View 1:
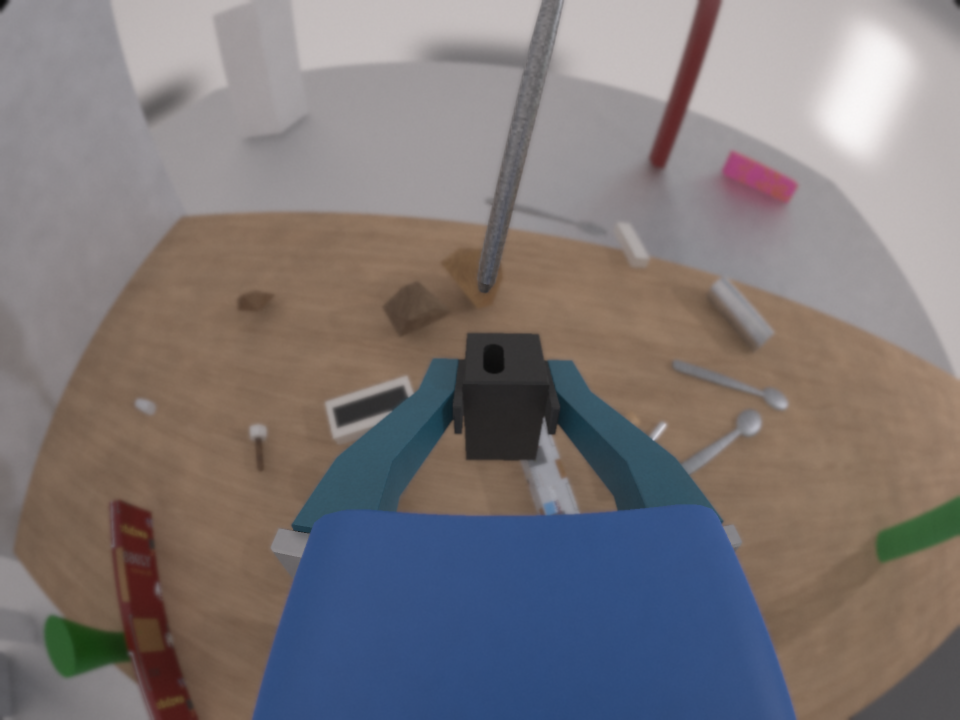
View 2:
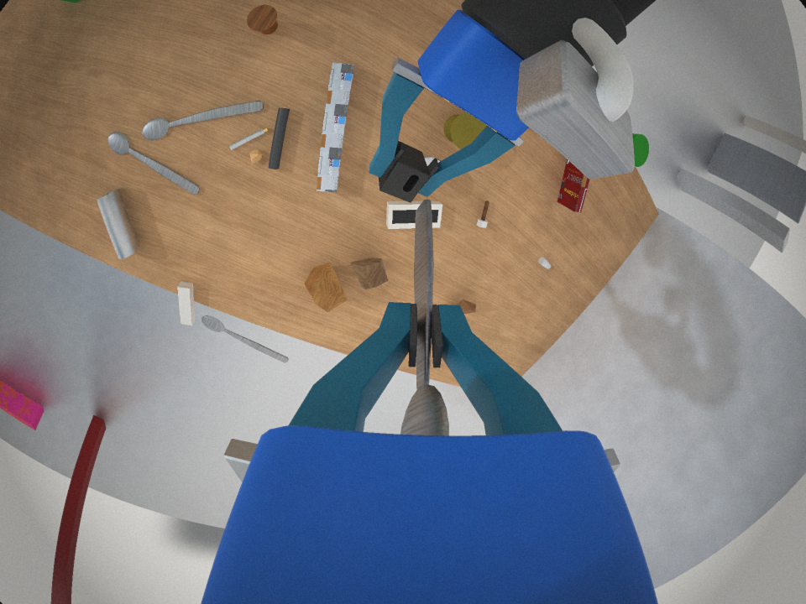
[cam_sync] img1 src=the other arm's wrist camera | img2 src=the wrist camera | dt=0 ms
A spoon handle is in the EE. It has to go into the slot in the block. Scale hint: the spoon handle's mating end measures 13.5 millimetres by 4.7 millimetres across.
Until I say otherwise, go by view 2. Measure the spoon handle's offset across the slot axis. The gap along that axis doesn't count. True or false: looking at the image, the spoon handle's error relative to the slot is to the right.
True

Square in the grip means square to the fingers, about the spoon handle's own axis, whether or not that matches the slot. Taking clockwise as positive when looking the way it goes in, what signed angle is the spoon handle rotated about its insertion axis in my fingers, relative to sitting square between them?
31°

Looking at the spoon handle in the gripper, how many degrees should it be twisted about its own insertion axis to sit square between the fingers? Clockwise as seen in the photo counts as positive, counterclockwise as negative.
-31°

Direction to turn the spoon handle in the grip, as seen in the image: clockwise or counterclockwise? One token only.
counterclockwise

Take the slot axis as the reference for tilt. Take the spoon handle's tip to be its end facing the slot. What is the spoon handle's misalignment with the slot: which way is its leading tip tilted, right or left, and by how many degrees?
Right, 7 degrees

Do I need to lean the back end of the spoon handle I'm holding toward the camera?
No.
